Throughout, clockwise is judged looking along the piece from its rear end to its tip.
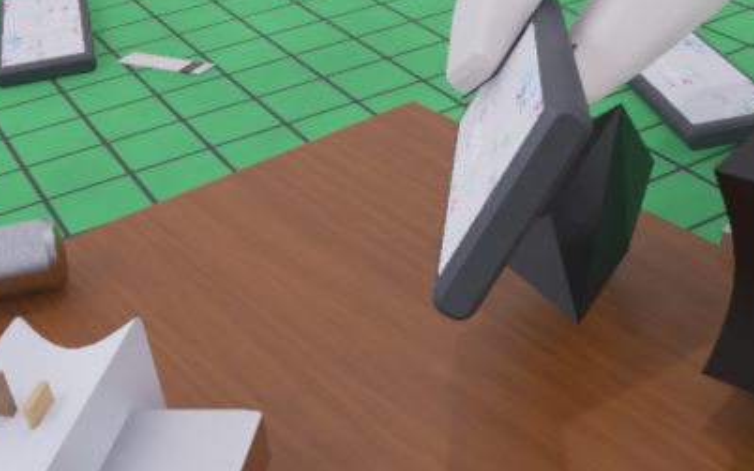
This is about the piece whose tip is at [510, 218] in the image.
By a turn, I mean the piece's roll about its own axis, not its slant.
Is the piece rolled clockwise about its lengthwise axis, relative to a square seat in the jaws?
Yes
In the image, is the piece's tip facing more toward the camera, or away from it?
Toward
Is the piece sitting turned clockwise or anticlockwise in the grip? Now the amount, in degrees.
Clockwise, 9 degrees
